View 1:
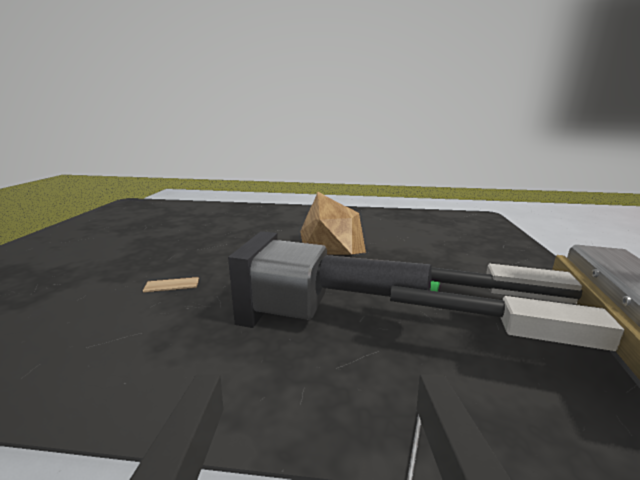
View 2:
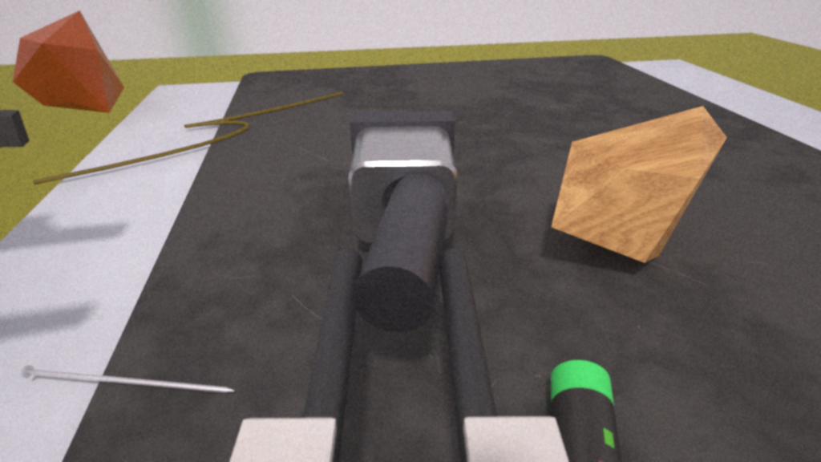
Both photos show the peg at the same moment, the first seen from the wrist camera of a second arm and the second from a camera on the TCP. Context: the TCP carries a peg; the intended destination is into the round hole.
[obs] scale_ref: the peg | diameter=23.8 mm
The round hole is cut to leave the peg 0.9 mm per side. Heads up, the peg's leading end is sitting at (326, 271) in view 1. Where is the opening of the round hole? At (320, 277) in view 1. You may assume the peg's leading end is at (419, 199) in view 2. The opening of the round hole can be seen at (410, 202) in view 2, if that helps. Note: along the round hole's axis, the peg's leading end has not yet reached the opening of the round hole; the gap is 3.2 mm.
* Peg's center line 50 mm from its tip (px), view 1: (395, 279)
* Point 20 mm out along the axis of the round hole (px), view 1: (347, 281)
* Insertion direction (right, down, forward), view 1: [-0.97, -0.10, 0.24]
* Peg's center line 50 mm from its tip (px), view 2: (403, 261)
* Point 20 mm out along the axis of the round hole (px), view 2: (411, 227)
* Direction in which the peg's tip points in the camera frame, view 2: [0.13, -0.47, 0.87]
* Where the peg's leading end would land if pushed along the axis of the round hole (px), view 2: (419, 196)
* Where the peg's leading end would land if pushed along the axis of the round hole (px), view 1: (321, 271)

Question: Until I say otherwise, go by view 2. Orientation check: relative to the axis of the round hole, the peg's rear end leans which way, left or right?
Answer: Left

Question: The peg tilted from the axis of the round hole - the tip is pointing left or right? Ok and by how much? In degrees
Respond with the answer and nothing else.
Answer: Right, 8.0 degrees

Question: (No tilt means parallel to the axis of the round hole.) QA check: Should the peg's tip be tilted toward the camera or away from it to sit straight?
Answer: The tip should be tilted 5.8° toward the camera.

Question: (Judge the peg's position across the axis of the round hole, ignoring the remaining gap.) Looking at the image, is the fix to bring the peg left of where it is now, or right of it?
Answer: The fix is to bring it left.

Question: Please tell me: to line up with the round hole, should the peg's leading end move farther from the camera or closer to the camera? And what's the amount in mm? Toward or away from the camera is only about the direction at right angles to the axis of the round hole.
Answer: Farther, 2.8 mm
